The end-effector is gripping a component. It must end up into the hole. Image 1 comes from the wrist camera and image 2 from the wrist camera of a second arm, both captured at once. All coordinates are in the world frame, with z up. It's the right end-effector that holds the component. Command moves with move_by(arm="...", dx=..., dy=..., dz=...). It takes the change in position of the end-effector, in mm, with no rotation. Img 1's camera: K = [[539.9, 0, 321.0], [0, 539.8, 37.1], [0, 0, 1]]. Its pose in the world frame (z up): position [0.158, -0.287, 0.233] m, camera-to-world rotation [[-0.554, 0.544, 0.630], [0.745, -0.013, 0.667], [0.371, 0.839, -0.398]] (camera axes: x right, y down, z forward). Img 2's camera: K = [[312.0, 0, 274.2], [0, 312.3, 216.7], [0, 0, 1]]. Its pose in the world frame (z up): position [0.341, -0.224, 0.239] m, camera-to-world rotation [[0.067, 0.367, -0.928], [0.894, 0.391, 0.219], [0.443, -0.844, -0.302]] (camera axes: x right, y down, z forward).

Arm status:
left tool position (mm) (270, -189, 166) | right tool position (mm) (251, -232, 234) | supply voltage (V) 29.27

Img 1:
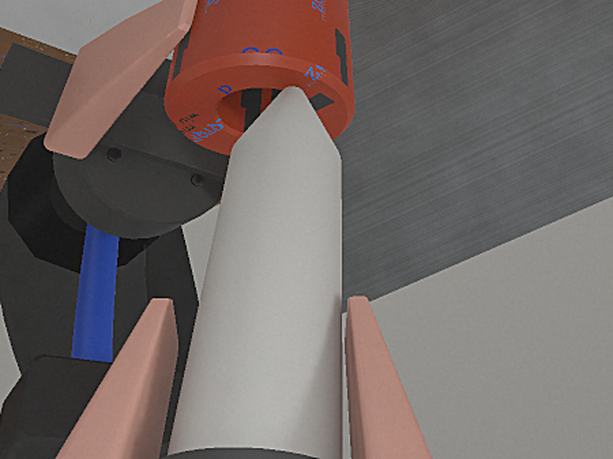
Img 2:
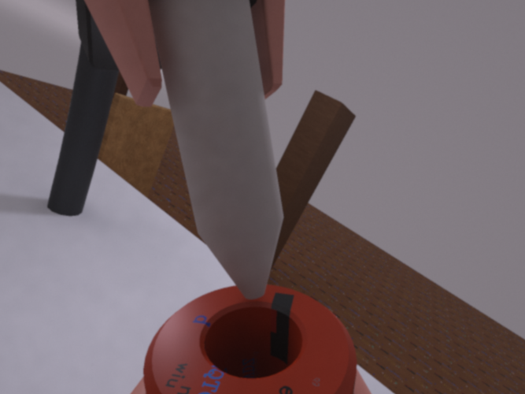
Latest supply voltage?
29.27 V
